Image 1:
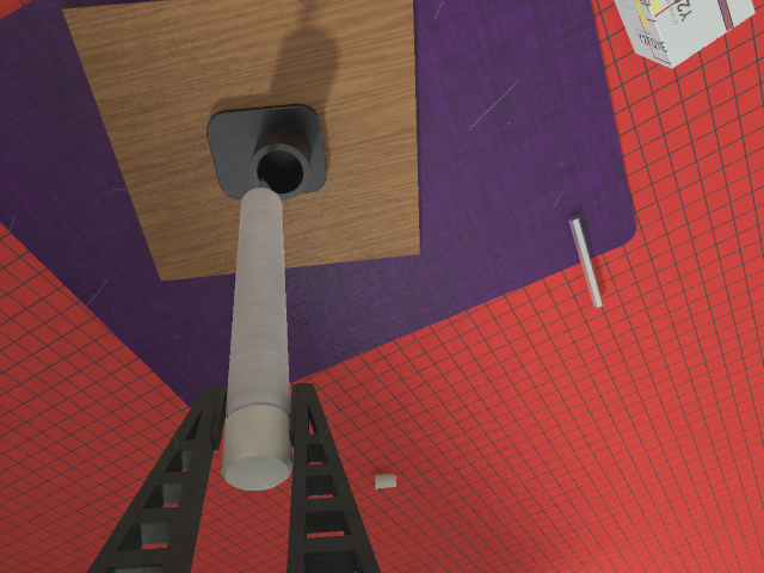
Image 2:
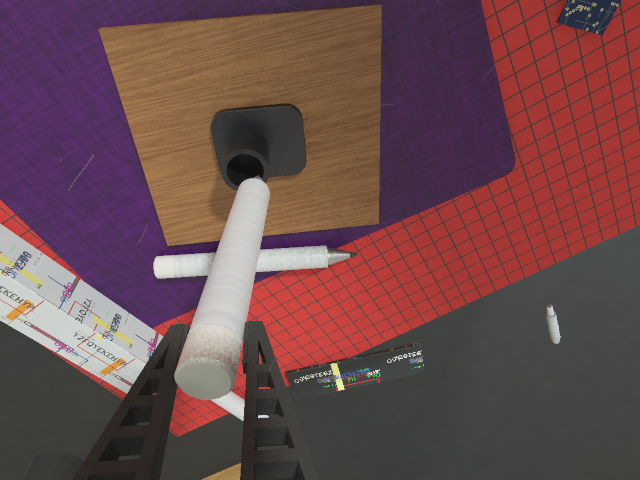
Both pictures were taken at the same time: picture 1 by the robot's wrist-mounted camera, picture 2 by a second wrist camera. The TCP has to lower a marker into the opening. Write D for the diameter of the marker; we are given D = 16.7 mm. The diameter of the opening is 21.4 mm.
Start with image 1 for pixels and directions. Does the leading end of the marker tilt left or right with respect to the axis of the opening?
left
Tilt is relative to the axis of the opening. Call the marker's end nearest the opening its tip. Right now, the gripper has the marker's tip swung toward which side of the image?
Left
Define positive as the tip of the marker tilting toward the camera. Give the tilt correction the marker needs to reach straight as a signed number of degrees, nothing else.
-3
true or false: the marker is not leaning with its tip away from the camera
true
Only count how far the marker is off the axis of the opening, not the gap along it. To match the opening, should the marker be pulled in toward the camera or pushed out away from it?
Pulled in
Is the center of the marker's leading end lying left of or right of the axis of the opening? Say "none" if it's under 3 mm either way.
left
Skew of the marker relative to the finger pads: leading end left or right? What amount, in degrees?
left, 4°
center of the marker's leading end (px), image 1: (262, 179)
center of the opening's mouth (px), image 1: (280, 172)
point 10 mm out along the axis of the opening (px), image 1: (278, 181)
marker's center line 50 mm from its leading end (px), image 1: (261, 241)
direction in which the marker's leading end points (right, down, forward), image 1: [-0.16, -0.62, 0.76]
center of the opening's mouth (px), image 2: (245, 171)
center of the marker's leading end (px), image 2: (258, 176)
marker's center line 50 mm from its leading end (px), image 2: (247, 217)
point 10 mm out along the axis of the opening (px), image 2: (244, 179)
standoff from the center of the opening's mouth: 7.3 mm
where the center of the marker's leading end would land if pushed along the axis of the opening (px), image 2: (258, 170)
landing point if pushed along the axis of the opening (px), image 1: (263, 173)
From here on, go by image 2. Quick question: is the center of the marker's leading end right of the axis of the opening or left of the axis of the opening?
right
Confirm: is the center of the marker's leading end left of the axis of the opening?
no
